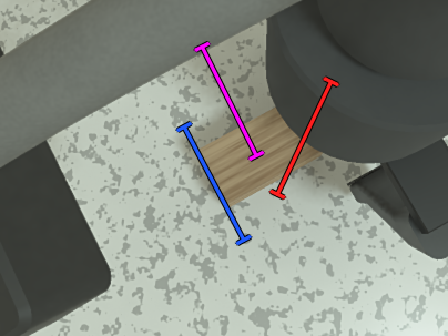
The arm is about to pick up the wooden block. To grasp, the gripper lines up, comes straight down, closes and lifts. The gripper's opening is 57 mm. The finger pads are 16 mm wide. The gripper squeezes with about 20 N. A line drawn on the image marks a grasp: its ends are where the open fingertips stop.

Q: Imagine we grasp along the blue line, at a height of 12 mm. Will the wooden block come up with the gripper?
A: Yes.
